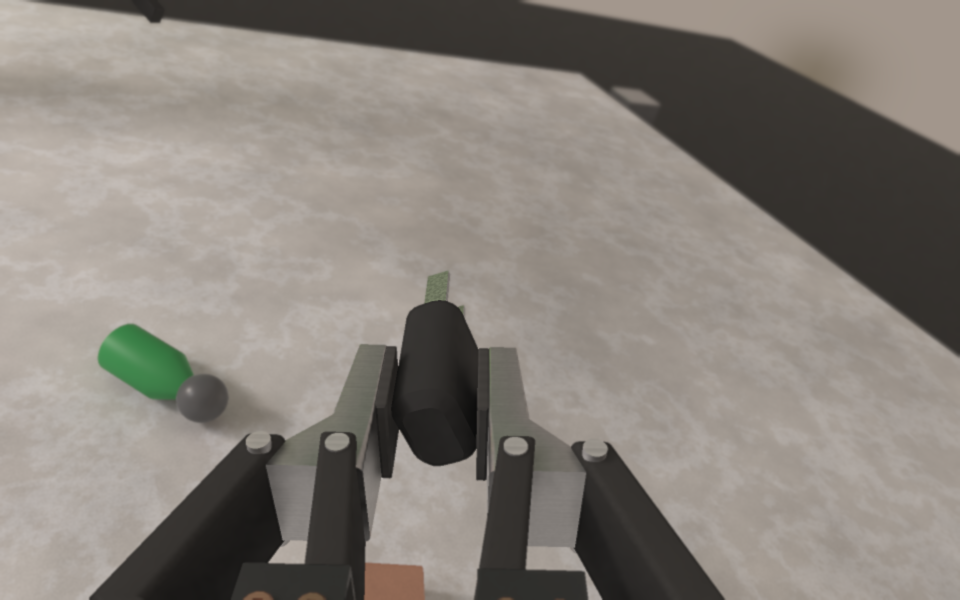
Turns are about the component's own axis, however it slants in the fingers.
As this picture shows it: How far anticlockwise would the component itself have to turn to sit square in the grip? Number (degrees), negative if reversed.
-20

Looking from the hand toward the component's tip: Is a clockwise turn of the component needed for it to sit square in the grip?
yes
